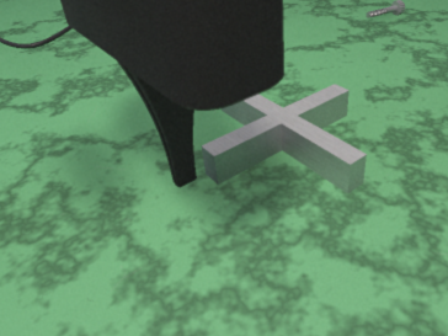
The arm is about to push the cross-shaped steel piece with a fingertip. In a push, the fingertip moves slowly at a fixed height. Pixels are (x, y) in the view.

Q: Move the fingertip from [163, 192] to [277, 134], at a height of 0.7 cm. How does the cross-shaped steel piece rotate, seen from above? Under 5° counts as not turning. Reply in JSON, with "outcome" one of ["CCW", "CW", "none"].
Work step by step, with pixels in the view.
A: In the view, it goes mostly right.
The center of mass is at [282, 128]. Projected to the push's height, it's at [282, 134].
The push's line passes through the center of mass.
Pushing right, through the center of mass, slides it with almost no turn.
Answer: {"outcome": "none"}
